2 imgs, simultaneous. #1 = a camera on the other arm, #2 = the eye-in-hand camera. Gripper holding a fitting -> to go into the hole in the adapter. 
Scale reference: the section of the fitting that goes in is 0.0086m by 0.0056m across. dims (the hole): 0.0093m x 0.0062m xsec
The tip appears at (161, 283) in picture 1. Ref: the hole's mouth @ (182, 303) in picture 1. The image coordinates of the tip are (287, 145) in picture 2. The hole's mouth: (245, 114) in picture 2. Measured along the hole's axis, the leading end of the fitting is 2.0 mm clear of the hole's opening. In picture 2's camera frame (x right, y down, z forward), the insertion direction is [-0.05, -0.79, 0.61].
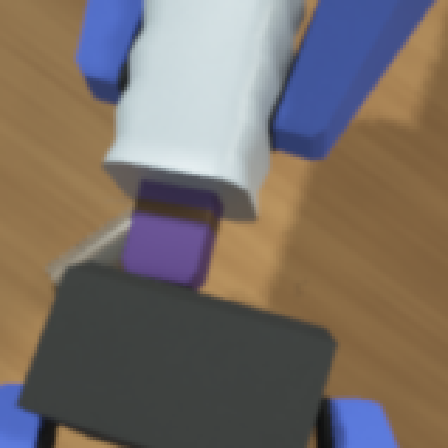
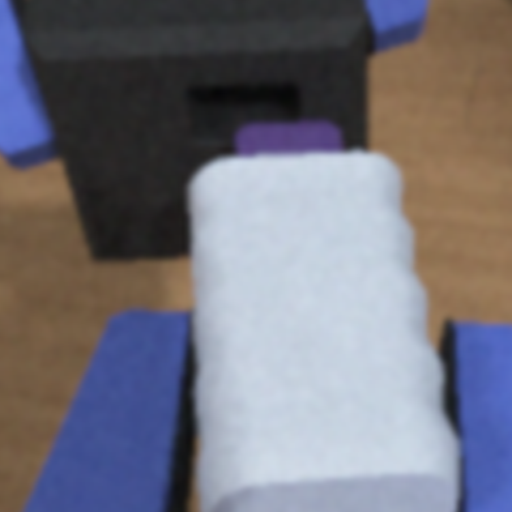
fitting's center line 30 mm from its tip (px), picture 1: (223, 26)
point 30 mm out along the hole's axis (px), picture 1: (265, 55)
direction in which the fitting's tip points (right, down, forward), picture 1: [-0.23, 0.97, -0.07]
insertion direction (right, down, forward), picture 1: [-0.30, 0.94, -0.15]
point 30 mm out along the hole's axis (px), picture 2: (241, 421)
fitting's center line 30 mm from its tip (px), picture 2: (321, 433)
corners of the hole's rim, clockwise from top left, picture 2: (185, 88), (299, 83), (303, 138), (194, 143)
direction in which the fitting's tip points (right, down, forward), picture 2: [-0.12, -0.73, 0.68]
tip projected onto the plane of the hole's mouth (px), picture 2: (286, 128)
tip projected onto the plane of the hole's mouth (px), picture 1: (155, 299)
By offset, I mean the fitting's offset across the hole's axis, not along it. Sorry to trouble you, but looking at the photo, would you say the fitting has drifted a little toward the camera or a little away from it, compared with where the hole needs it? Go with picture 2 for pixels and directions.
away
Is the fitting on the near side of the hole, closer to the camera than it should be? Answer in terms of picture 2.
No
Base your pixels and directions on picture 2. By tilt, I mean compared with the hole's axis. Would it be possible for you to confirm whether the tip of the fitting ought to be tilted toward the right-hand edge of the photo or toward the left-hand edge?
It ought to be tilted toward the right-hand edge.
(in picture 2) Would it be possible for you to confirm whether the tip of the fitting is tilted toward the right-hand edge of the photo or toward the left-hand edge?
It is tilted toward the left-hand edge.
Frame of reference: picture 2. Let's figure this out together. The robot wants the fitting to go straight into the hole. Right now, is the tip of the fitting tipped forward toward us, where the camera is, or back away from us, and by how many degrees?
Back away from us, 5 degrees.
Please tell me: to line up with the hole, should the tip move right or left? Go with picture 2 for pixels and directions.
left
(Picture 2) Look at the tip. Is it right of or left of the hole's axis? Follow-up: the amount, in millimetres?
right, 3.4 mm
